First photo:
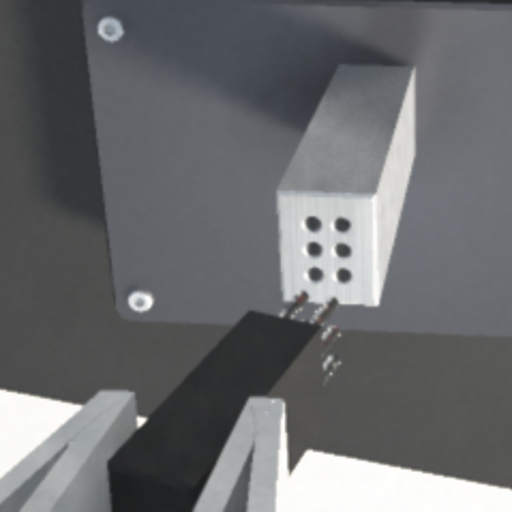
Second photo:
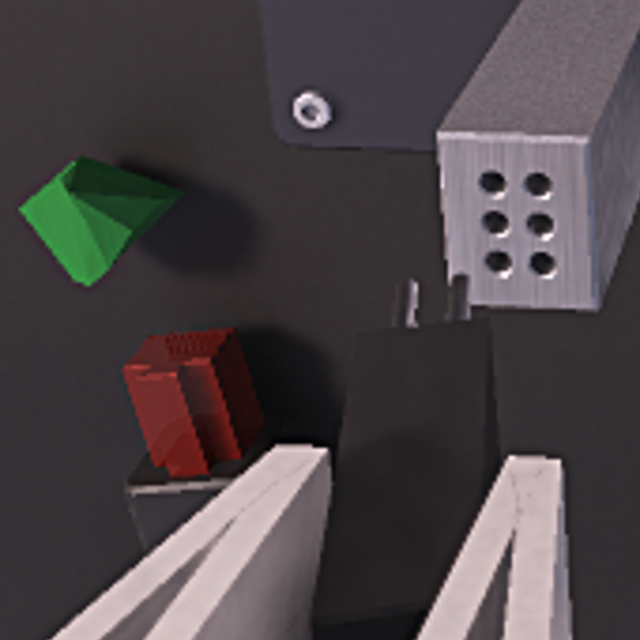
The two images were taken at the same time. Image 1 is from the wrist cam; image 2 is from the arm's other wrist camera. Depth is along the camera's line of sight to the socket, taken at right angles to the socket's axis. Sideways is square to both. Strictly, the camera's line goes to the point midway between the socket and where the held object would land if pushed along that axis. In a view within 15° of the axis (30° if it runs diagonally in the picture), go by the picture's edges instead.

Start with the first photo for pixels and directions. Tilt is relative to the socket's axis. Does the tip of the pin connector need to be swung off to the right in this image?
No.

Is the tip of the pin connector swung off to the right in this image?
Yes.

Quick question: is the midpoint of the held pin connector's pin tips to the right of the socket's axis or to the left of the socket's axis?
Right

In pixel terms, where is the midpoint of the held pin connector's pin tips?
[319, 327]

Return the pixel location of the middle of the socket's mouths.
[327, 250]

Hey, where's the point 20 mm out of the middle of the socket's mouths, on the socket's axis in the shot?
[287, 362]

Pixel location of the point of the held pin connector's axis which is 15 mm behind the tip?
[245, 420]

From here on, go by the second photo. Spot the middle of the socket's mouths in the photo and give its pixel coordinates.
[517, 225]

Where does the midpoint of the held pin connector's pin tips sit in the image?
[437, 327]

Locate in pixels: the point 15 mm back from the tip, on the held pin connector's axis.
[422, 490]

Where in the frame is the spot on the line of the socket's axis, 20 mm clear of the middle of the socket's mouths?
[433, 398]

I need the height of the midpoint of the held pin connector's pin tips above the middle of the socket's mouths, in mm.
13.6

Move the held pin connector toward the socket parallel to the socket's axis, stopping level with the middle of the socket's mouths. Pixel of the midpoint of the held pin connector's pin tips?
[494, 217]

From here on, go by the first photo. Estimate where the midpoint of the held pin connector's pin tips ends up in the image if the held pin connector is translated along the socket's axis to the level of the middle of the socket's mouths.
[342, 255]
